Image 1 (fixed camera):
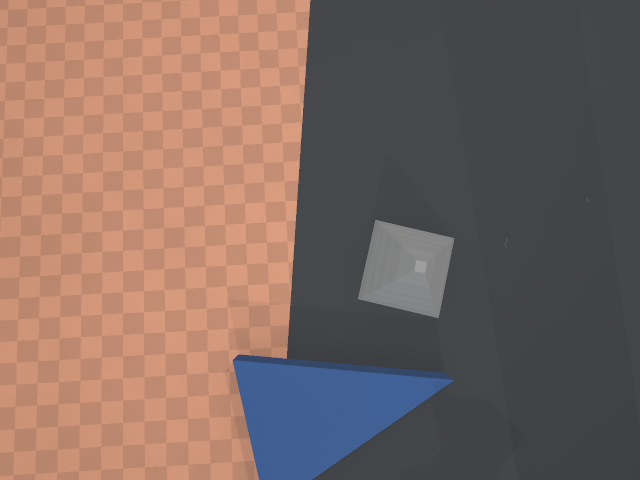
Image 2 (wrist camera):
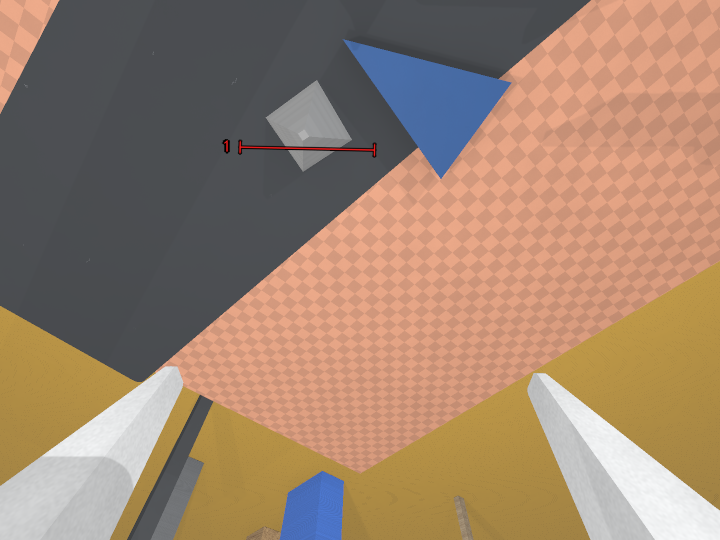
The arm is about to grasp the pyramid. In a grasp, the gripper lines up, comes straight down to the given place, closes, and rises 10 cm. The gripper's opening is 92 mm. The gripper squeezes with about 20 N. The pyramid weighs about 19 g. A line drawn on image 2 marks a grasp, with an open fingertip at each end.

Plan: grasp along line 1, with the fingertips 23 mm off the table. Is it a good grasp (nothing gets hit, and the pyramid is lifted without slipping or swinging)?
No.
